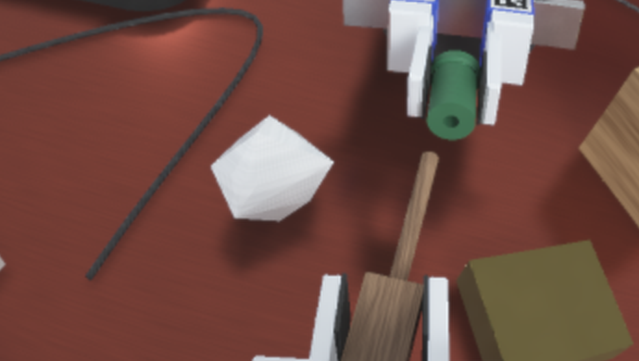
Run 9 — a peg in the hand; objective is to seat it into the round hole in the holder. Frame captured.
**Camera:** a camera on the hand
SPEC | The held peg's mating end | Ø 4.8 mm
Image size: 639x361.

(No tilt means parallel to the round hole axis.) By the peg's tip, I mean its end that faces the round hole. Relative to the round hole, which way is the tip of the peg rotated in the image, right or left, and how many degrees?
Right, 7.2 degrees
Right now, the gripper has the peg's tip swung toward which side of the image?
Right
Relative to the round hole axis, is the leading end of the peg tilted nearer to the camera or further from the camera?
nearer
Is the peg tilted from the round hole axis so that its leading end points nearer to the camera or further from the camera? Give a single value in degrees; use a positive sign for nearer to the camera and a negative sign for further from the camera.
17.7
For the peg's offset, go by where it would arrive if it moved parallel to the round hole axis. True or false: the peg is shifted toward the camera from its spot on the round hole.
True
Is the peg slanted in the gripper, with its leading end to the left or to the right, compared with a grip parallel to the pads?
right
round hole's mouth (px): (451, 121)
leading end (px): (430, 154)
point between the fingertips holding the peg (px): (385, 296)
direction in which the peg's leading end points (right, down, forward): [0.23, -0.88, 0.43]
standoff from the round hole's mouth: 19.7 mm
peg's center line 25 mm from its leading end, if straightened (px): (422, 220)
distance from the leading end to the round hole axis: 6.2 mm
